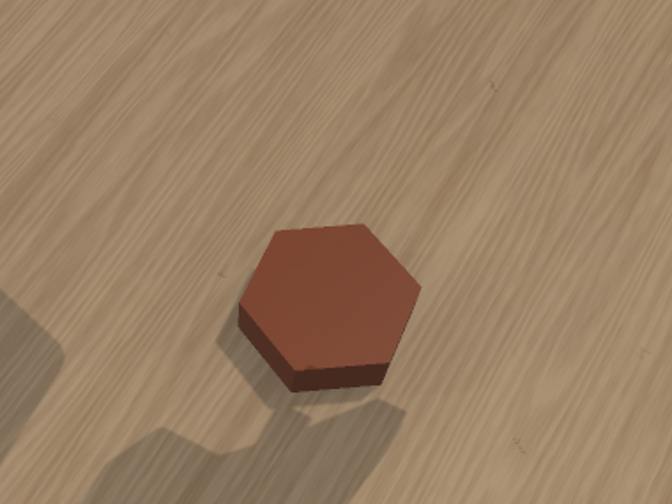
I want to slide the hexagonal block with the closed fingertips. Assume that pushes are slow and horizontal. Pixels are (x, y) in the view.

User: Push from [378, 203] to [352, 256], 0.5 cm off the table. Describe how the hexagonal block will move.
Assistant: It slides along with almost no turn.
